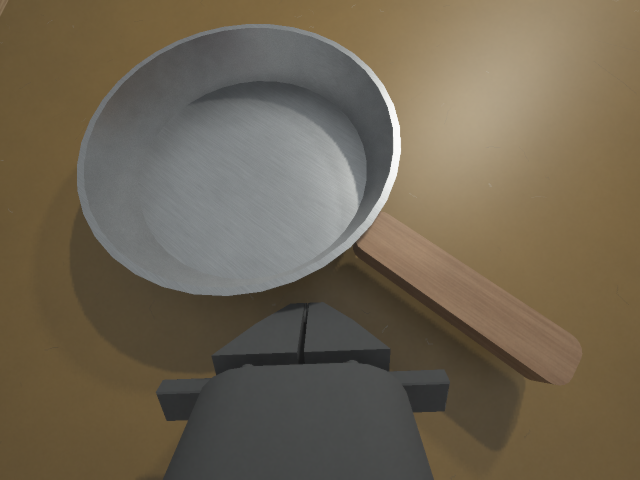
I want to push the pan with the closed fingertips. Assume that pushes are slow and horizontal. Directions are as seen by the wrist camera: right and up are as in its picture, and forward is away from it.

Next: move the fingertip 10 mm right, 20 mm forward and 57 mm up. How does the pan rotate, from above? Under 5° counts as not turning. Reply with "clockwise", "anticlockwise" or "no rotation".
anticlockwise

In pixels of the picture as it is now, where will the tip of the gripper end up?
[327, 205]

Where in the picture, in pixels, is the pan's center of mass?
[258, 167]

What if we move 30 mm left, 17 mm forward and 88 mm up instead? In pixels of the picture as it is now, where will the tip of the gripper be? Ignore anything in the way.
[254, 148]

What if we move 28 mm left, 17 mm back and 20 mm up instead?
[242, 279]
